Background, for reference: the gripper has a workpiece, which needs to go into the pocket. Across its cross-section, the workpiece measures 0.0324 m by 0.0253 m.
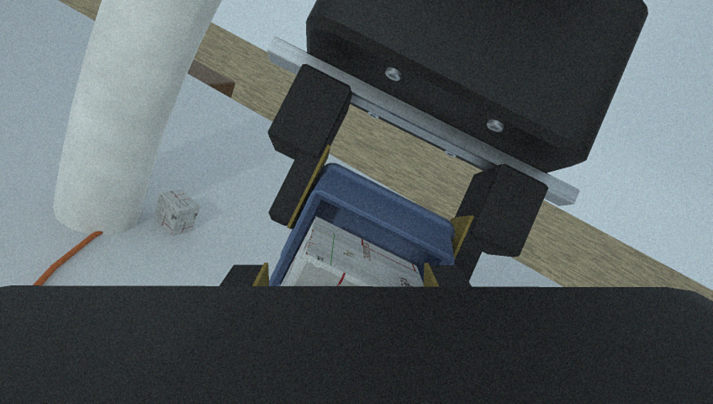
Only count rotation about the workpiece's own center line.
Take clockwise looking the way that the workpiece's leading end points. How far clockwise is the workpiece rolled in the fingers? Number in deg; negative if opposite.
27
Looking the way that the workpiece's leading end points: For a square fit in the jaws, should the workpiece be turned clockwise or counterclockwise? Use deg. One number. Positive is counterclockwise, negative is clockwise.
27
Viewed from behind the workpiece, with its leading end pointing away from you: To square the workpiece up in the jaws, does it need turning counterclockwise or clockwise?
counterclockwise
